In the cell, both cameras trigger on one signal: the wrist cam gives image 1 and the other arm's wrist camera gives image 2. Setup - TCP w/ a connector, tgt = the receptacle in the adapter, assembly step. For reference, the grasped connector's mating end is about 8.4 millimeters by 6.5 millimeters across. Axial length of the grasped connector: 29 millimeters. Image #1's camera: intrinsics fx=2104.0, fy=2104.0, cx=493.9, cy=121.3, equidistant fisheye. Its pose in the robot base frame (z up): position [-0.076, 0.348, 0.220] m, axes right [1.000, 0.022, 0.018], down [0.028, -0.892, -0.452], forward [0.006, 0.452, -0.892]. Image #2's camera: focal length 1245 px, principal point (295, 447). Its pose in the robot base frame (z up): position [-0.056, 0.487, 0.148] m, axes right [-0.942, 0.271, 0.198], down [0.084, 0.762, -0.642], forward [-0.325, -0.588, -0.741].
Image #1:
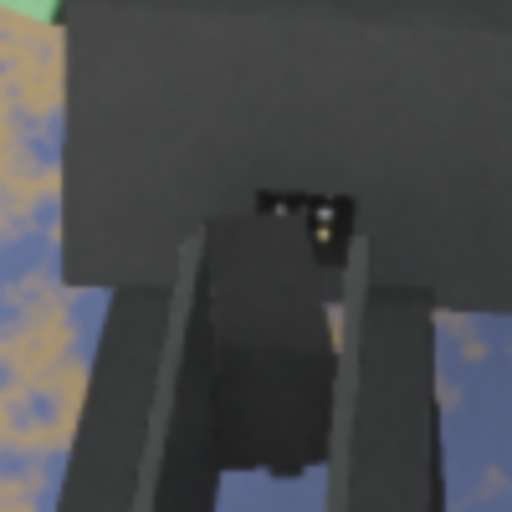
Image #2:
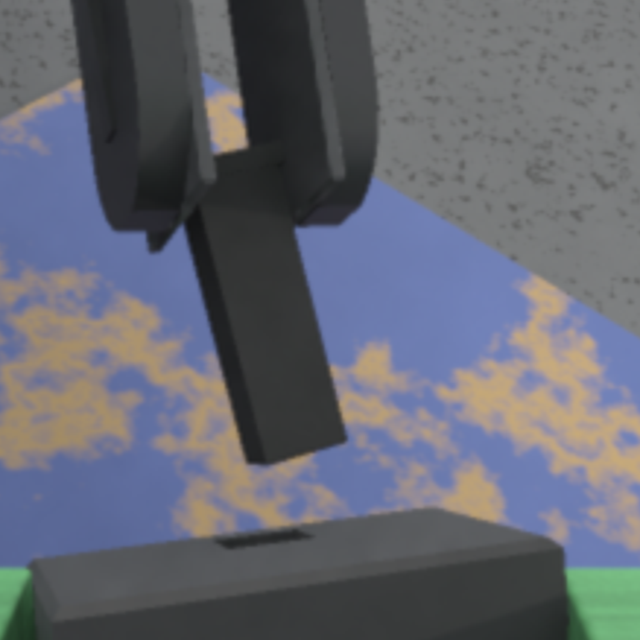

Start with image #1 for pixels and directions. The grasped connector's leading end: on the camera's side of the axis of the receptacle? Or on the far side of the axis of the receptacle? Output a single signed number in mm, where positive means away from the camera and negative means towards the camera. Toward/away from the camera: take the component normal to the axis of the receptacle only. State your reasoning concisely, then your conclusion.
Image #1: tip at (254, 247), receptacle at (303, 228)
Image #2: tip at (296, 454), receptacle at (263, 539)
Let g be the gap along the axis, d the offset away from image #1's camera, and s the offset to the right in image #1
s ≈ -3.8 mm
In image #1 it looks 2.2 mm out along the axis: 0.4 g + 0.92 d + 0.02 s = 2.2
In image #2 it looks 7.8 mm out along the axis: 0.99 g + 0.15 d - 0.02 s = 7.8
Solving: g = 8.0 mm, d = -1.0 mm
Answer: -1.0
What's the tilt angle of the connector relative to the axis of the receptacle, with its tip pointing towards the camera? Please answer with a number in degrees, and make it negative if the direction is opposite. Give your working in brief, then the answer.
Tip at (254, 247)
20 mm back along its center line: (275, 365)
If it were straight, that would be at (233, 354)
The difference has a component of 5.0 px away from the camera
At about 11.86 px/mm, that's 5.0 / 11.86 = 0.4 mm
Its tail end leans asin(0.4 / 20) = 1° that way, so its tip points towards the camera
Answer: 1
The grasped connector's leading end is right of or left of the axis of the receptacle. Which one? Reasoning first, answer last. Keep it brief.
Tip at (254, 247), receptacle at (303, 228)
Gap along the axis ≈ 7.9 mm
Pushed straight in, it lands at (262, 211)
Its miss has a component of 44.1 px left
Scale that way ≈ 11.47 px/mm
Offset = 44.1 / 11.47 = 3.8 mm
Answer: Left
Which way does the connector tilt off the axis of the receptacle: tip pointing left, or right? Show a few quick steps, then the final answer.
Tip at (254, 247)
20 mm back along its center line: (275, 365)
If it were straight, that would be at (233, 354)
The difference has a component of 43.4 px right
At about 13.33 px/mm, that's 43.4 / 13.33 = 3.3 mm
Its tail end leans asin(3.3 / 20) = 9° that way, so its tip points left
Answer: Left
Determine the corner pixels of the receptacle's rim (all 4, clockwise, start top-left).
(255, 189), (355, 196), (351, 267), (252, 261)
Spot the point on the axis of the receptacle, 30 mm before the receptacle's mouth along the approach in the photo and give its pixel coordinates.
(279, 386)
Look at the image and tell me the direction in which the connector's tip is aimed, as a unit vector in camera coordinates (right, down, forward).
[-0.18, -0.39, 0.90]
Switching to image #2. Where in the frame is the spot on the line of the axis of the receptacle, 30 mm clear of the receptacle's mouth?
(235, 227)
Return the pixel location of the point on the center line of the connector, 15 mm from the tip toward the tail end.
(257, 302)
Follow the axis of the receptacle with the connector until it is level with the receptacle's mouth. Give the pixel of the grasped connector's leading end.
(304, 535)
